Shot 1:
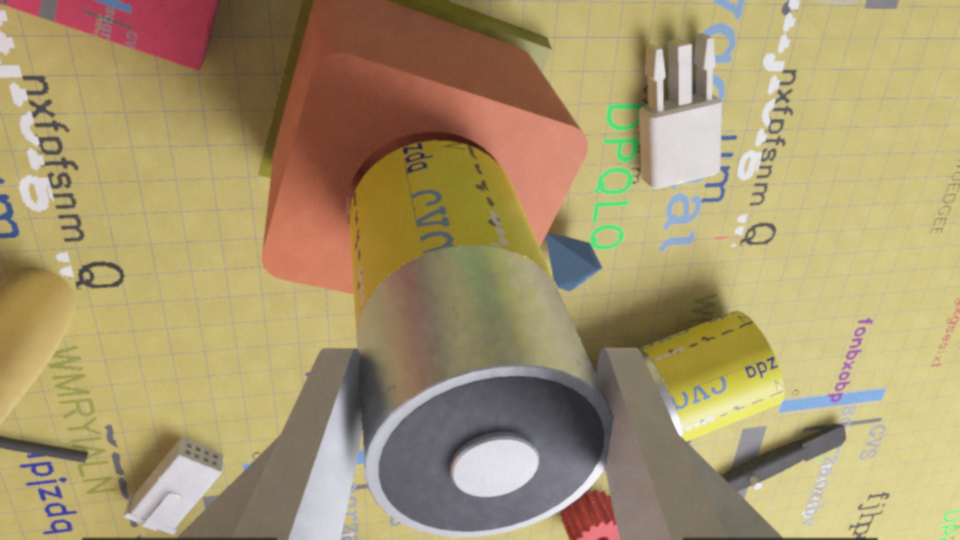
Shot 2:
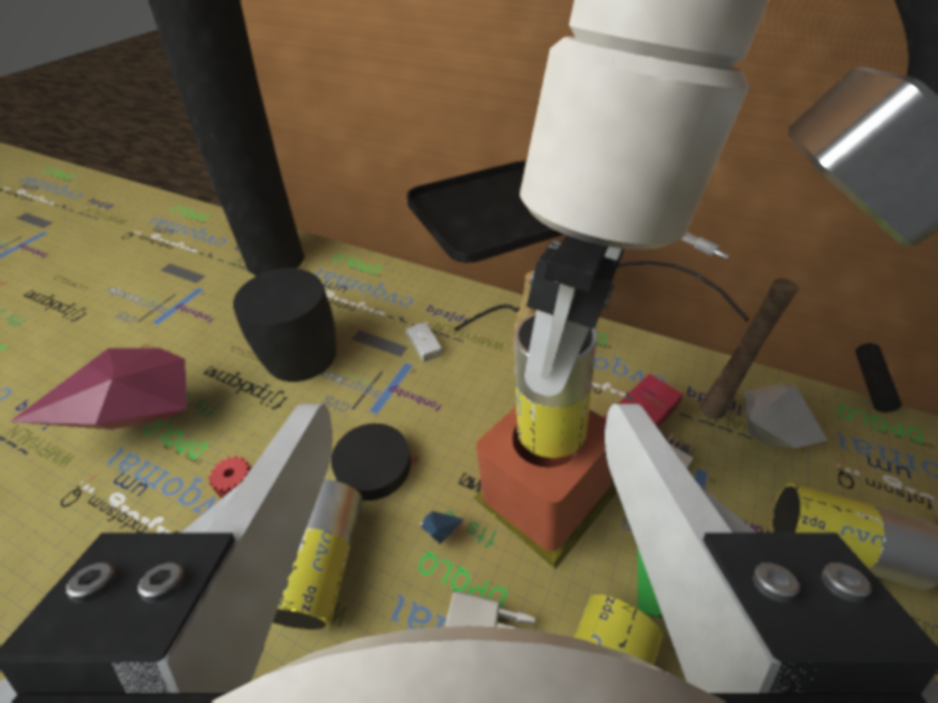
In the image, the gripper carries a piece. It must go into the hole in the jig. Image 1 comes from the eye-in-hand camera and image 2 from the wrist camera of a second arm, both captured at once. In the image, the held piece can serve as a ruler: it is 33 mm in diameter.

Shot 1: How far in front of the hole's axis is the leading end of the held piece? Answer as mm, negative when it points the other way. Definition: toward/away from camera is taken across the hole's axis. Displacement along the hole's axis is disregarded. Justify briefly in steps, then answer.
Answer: Shot 1: tip at (434, 216), hole at (429, 207)
Shot 2: tip at (551, 429), hole at (546, 438)
Let g be the gap along the axis, d the offset away from shot 1's camera, and s the offset to the right in shot 1
s ≈ 0.5 mm
In shot 1 it looks 2.0 mm out along the axis: 0.52 g + 0.85 d = 2.0
In shot 2 it looks 2.6 mm across the axis (right is positive): -1.0 d - 0.07 s = 2.6
Solving: g = 8.2 mm, d = -2.6 mm
Answer: +2.6
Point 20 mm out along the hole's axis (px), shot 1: (442, 261)
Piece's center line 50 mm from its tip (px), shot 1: (478, 399)
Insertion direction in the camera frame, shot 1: [-0.18, -0.58, 0.80]
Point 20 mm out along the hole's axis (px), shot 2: (546, 412)
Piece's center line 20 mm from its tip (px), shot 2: (552, 402)
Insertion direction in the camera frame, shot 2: [0.09, 0.74, 0.67]
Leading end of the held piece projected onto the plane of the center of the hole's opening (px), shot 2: (551, 440)
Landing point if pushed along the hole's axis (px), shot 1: (429, 196)
